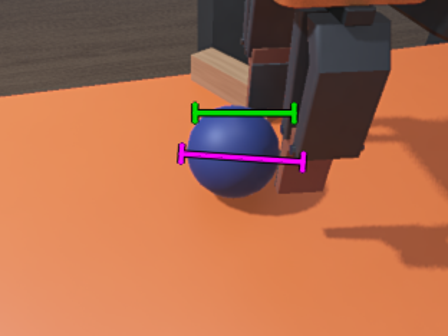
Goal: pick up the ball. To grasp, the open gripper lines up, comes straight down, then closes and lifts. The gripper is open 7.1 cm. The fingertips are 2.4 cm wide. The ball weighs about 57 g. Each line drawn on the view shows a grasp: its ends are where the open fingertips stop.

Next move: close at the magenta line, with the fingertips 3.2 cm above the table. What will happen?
It's held firmly, and lifts cleanly.
